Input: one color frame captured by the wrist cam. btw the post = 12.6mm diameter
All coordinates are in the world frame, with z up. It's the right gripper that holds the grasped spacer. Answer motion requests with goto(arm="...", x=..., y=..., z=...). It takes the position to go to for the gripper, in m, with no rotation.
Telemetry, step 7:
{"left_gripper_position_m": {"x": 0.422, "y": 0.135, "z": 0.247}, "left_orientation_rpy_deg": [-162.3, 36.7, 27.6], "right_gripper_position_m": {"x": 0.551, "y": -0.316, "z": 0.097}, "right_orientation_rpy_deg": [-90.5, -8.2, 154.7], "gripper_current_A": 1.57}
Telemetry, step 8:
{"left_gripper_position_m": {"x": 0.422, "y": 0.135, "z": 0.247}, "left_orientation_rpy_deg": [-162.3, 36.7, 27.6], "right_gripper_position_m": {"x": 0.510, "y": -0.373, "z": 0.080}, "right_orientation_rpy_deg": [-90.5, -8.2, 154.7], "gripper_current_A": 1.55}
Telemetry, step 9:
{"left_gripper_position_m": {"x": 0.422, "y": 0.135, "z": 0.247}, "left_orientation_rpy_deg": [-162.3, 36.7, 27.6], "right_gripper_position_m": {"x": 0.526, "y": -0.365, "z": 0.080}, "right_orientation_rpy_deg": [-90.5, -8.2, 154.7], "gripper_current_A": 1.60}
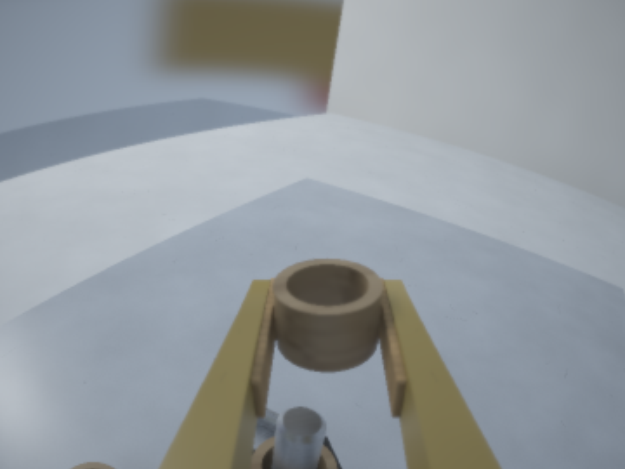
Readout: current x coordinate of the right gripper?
0.526
